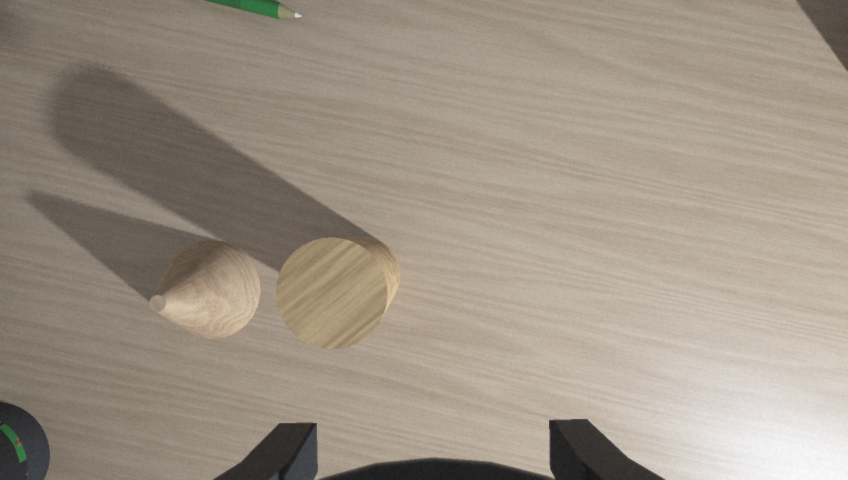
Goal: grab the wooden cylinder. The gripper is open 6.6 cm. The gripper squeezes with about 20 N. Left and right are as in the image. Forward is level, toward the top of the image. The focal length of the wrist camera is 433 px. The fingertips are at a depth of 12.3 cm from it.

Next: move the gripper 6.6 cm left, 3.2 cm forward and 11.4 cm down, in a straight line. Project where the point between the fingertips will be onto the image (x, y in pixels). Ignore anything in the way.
(310, 284)

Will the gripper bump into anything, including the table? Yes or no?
Yes

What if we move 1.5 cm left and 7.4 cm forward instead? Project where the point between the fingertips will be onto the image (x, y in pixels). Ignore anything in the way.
(380, 184)

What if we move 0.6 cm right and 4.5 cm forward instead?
(453, 288)
